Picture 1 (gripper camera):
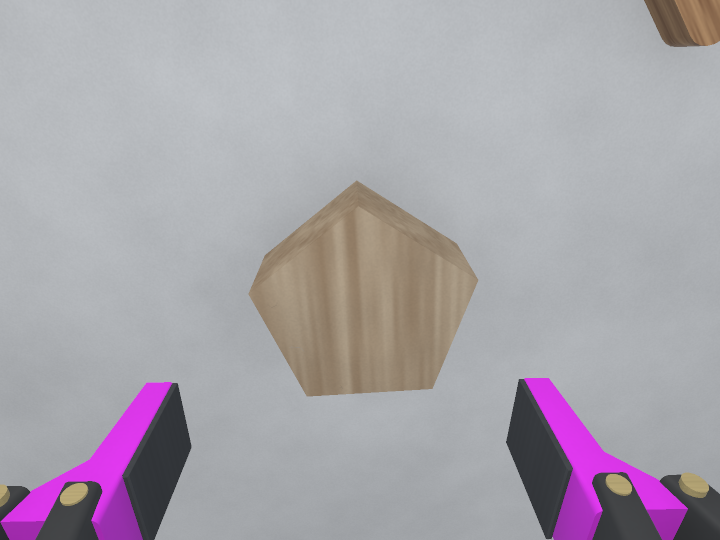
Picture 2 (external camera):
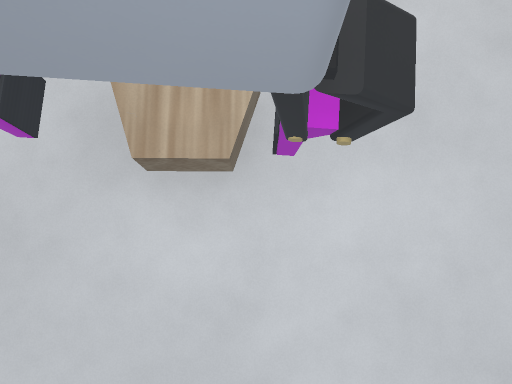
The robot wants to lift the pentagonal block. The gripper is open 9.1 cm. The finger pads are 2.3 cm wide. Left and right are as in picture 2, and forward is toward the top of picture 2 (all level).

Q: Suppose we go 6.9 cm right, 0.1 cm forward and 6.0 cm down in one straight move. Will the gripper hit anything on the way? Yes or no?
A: Yes
